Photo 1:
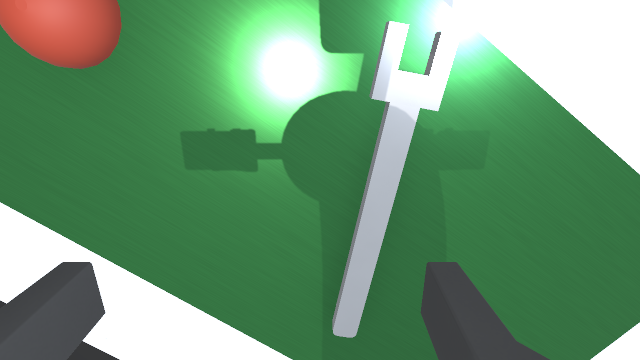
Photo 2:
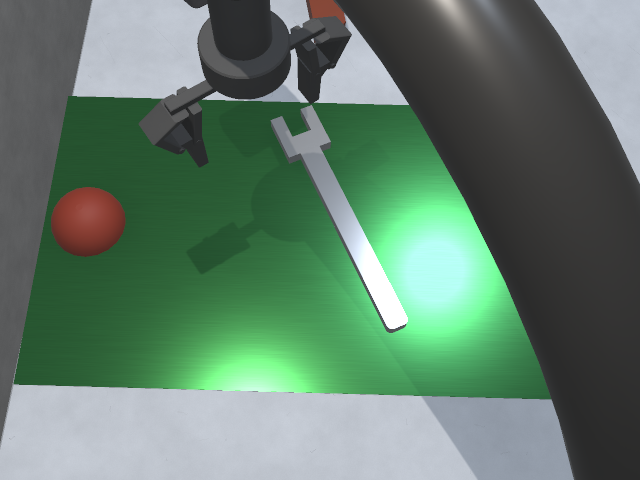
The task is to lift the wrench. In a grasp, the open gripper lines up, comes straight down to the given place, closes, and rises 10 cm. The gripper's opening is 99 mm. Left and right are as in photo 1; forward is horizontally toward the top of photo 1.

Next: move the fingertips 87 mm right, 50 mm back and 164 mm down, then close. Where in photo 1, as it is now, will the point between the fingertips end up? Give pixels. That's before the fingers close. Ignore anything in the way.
(407, 208)

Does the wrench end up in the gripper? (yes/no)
yes

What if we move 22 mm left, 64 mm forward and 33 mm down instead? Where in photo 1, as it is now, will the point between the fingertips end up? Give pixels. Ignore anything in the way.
(199, 64)

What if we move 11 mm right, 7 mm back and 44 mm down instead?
(304, 236)
